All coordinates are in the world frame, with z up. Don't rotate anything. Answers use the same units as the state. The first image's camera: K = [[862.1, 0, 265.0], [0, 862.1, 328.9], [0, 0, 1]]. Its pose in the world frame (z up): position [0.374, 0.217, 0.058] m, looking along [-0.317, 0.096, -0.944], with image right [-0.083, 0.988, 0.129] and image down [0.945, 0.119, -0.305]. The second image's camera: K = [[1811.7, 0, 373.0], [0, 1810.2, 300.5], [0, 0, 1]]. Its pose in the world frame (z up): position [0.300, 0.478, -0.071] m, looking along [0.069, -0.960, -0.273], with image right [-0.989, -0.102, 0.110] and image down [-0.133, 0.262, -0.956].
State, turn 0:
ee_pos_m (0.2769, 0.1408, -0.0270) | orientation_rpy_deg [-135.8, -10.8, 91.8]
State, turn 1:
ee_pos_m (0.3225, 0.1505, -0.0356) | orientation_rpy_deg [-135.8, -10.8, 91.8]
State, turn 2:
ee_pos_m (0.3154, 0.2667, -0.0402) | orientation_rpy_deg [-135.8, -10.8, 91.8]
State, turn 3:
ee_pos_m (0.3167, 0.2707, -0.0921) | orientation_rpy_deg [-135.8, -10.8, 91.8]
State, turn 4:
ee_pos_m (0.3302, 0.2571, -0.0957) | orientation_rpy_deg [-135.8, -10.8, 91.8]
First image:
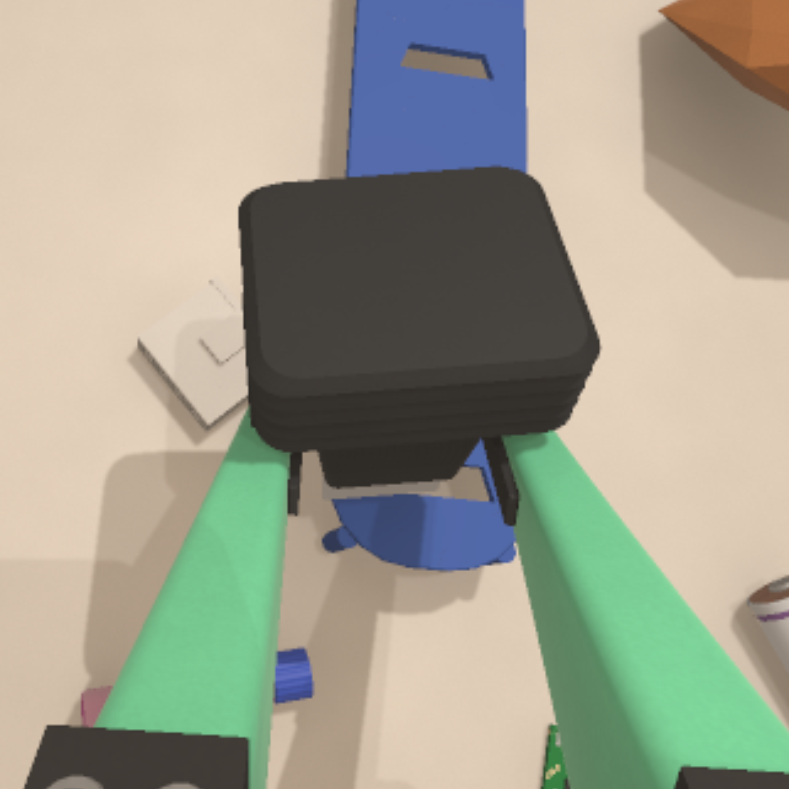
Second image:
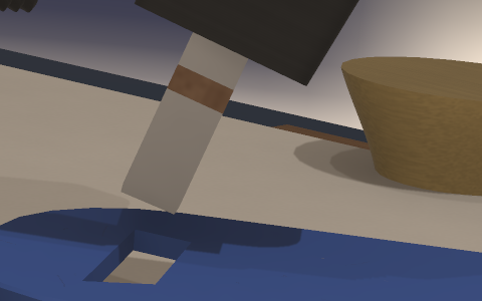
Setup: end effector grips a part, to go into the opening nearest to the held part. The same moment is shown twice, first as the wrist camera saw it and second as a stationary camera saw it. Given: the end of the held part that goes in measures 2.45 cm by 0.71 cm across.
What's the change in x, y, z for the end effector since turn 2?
(0.0148, -0.0096, -0.0555)
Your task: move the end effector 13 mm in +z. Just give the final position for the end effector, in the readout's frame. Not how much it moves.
(0.3302, 0.2571, -0.0827)
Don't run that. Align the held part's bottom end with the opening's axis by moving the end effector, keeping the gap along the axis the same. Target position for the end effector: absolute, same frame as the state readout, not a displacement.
(0.3277, 0.2721, -0.0957)
